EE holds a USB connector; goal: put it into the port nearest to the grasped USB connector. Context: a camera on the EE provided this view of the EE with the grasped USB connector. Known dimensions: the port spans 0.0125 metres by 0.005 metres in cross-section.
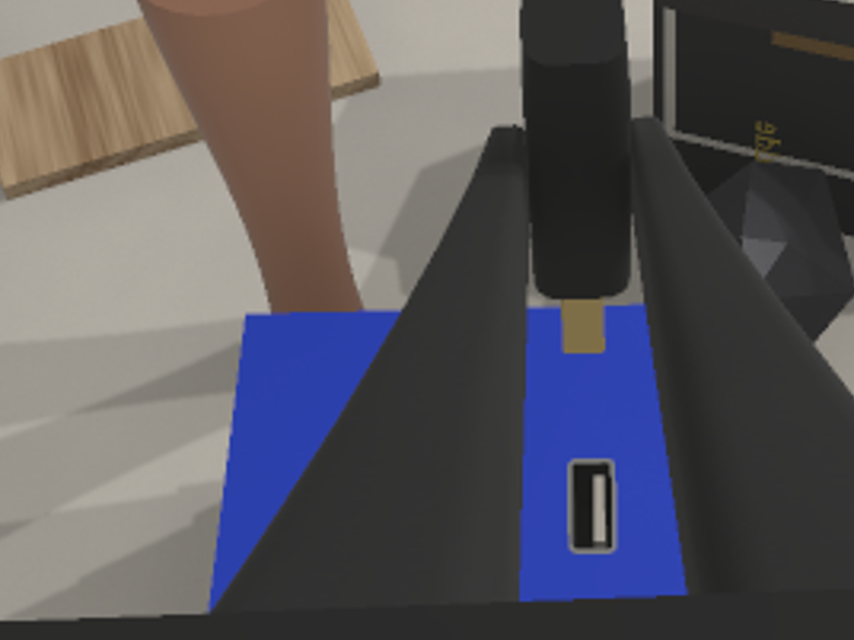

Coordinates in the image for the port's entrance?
(592, 505)

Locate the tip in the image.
(581, 310)

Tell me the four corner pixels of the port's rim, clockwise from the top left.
(572, 463), (610, 462), (612, 549), (572, 549)

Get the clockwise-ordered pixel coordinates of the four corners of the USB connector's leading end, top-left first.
(559, 268), (599, 266), (604, 353), (563, 355)

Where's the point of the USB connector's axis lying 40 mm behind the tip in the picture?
(574, 54)

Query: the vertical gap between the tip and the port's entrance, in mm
42.0 mm

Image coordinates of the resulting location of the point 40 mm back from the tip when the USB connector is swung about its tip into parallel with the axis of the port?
(566, 66)

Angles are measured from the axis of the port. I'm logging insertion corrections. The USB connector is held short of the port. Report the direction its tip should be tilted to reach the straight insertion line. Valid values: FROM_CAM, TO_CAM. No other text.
FROM_CAM

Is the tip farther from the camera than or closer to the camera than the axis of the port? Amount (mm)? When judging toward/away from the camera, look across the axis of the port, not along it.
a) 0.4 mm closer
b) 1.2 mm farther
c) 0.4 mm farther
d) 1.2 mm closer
b

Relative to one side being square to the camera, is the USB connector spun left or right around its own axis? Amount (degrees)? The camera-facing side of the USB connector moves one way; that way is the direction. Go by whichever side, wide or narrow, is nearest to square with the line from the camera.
Right, 1 degree

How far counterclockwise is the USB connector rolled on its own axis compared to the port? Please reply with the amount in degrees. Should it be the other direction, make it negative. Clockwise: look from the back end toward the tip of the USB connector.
2

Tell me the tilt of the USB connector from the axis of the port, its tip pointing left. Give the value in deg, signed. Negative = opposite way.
1

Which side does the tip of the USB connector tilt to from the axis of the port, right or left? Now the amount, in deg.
Left, 1 degree

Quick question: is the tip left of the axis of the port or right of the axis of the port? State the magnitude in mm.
Right, 0.2 mm

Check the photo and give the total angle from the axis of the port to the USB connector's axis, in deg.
2 degrees
